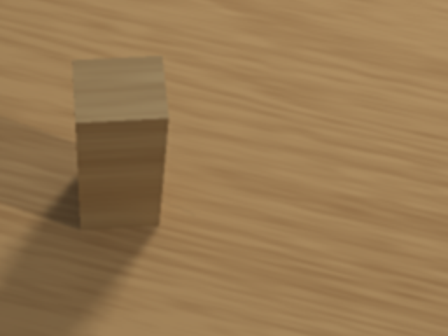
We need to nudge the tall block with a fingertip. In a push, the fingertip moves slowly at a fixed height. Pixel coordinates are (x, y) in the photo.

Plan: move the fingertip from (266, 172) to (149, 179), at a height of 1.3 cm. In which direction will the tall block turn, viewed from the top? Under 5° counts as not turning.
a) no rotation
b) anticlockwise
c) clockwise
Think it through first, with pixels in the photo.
In the photo, it goes mostly left.
The center of mass is at (118, 148). Projected to the push's height, it's at (118, 181).
The push's line passes through the center of mass.
Pushing left, through the center of mass, slides it with almost no turn.
Answer: a
